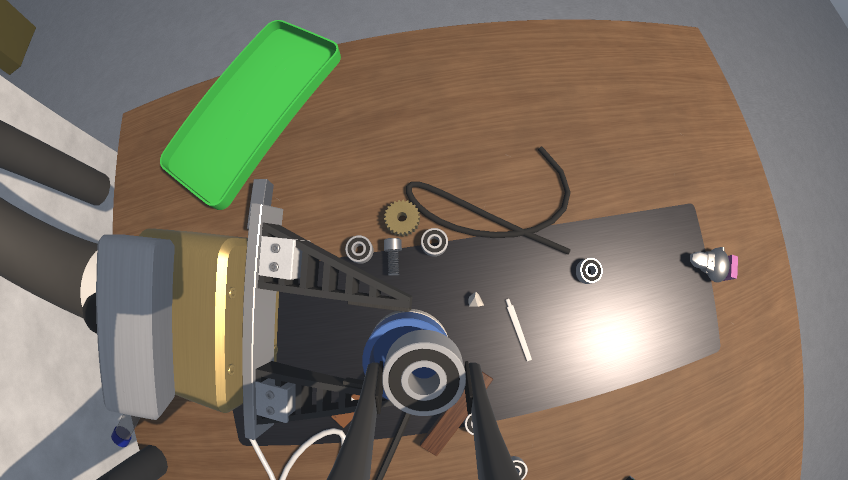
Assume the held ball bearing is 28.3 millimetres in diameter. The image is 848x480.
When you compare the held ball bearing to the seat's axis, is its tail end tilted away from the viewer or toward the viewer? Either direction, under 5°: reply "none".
away

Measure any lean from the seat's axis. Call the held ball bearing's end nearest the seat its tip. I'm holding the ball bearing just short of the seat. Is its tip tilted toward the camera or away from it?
Toward the camera.

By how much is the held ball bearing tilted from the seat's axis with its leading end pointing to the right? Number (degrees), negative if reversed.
+0.4
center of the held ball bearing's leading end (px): (424, 365)
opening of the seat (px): (407, 363)
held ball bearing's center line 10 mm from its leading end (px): (424, 377)
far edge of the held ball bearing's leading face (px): (422, 398)
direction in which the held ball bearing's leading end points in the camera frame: [0.00, -0.09, 1.00]
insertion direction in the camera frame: [-0.01, 0.02, 1.00]
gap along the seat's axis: 2.4 mm
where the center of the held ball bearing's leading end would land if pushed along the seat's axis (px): (423, 363)
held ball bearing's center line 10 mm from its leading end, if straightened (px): (424, 374)
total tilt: 6.4°
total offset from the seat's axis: 6.0 mm
